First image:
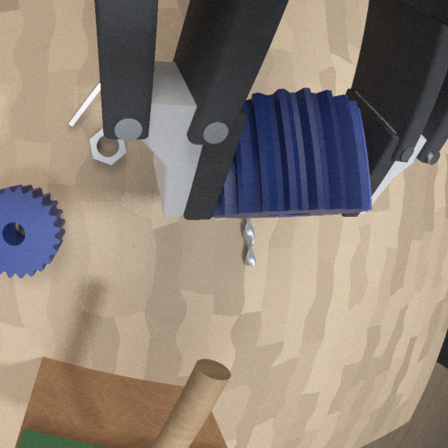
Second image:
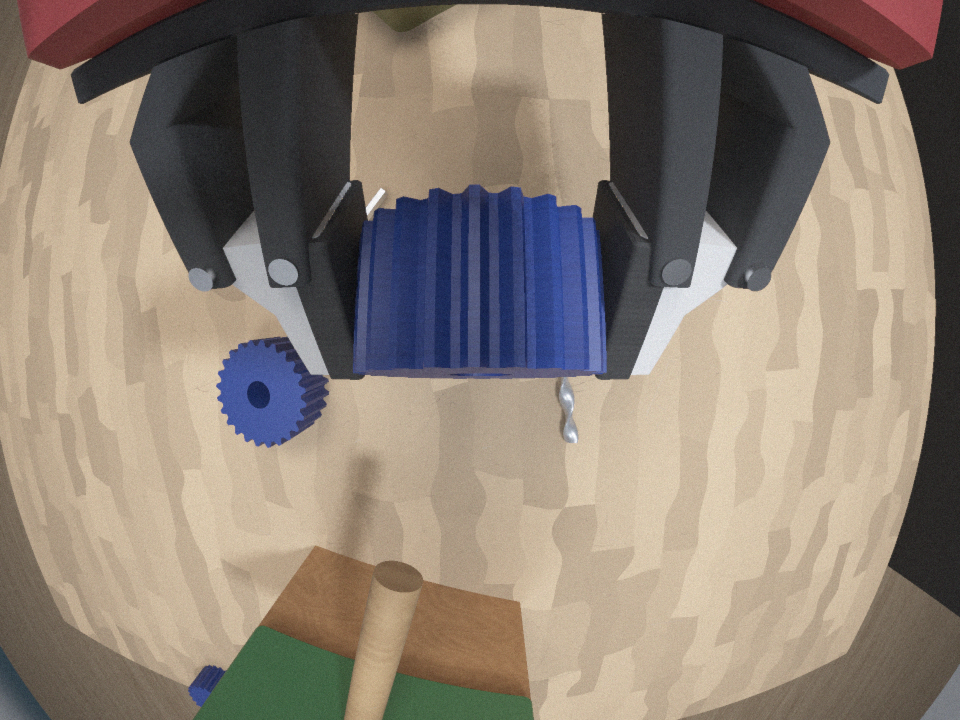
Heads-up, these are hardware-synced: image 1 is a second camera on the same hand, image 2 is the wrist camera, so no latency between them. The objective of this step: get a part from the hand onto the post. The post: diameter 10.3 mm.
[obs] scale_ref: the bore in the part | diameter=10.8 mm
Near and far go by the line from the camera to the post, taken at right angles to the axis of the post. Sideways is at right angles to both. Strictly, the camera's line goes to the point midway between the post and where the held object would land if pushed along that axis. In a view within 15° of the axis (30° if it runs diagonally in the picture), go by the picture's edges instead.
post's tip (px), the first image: (213, 369)
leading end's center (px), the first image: (290, 214)
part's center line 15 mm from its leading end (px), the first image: (286, 154)
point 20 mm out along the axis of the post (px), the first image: (243, 303)
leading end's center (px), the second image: (479, 374)
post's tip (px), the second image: (398, 576)
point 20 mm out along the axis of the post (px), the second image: (420, 493)
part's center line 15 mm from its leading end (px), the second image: (479, 288)
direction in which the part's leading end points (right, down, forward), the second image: [0.00, 1.00, -0.08]
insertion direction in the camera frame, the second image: [-0.27, 0.96, 0.11]
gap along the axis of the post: 44.1 mm
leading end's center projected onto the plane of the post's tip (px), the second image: (419, 581)
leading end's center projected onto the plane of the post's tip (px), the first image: (227, 370)

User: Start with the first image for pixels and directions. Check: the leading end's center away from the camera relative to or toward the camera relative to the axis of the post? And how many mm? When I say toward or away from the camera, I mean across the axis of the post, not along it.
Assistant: 2.5 mm away

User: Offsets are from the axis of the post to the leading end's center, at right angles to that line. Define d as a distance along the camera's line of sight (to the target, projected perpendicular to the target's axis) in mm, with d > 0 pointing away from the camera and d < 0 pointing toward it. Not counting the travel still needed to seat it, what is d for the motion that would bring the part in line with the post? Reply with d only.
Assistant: -2.5

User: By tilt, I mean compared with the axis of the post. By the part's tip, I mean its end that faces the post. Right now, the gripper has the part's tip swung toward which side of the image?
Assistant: Right
